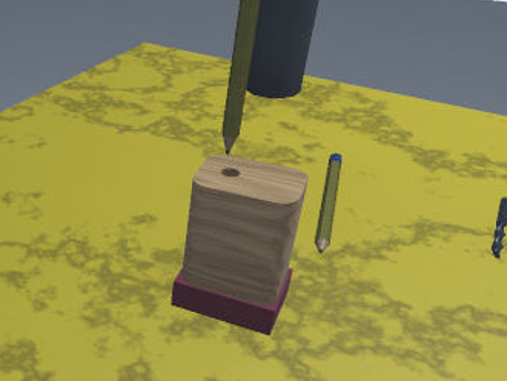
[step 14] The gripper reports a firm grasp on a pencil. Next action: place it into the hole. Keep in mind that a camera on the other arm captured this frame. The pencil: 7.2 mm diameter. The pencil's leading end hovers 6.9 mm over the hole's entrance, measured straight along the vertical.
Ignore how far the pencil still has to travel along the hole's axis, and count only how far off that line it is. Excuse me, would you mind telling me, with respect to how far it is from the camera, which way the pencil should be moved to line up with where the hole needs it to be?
Nearer the camera

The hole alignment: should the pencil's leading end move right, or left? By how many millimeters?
right, 2.2 mm

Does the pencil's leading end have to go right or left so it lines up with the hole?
right

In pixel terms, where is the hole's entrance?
[230, 172]

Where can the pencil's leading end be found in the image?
[227, 154]

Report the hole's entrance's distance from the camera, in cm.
29.3 cm

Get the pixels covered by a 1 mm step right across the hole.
2.5

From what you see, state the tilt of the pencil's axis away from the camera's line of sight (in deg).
64°

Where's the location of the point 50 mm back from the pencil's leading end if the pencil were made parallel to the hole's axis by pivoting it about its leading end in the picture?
[244, 34]

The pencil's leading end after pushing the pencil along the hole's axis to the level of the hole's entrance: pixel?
[225, 169]
